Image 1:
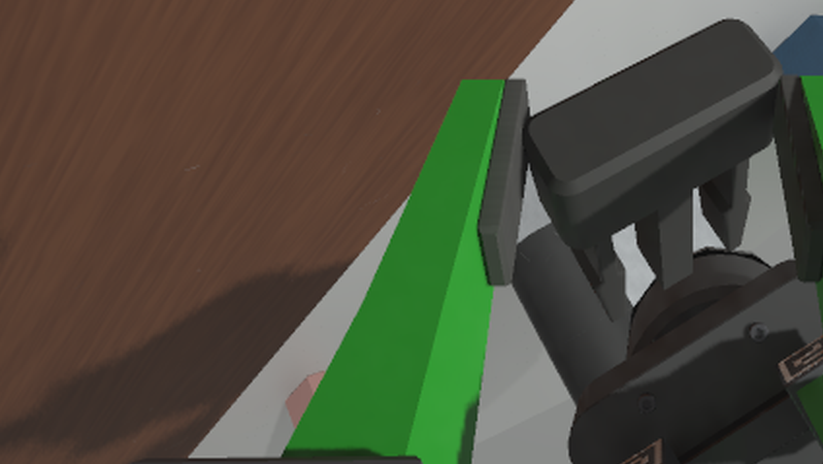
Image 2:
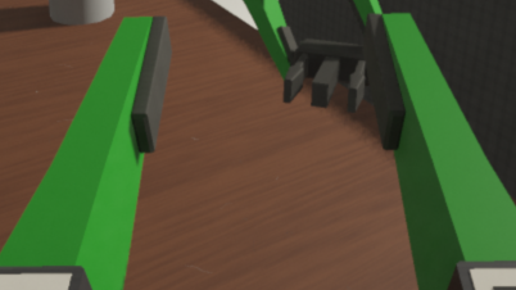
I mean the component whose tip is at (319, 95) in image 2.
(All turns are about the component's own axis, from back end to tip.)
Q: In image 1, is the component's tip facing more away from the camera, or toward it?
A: away

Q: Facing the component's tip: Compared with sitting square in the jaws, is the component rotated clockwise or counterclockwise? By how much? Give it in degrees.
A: clockwise, 30°

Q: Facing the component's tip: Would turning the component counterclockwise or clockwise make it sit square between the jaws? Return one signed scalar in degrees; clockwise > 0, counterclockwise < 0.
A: -30
